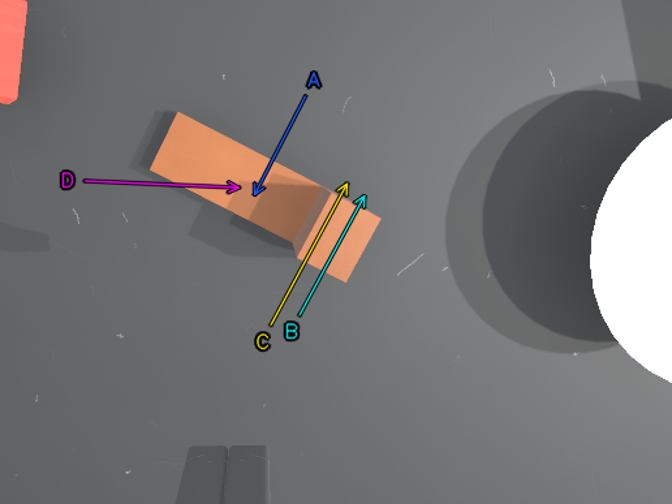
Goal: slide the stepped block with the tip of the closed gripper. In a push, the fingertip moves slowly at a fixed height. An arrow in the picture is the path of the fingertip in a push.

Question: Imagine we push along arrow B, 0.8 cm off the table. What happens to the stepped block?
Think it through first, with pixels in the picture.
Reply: The push goes from [299, 315] to [364, 196].
In the picture, it goes mostly up.
The center of mass is at [288, 205].
The push's line passes right of the center of mass.
Pushing up, right of the center of mass, turns it counterclockwise.
Answer: It slides, and turns counterclockwise by about 40° (seen from above).
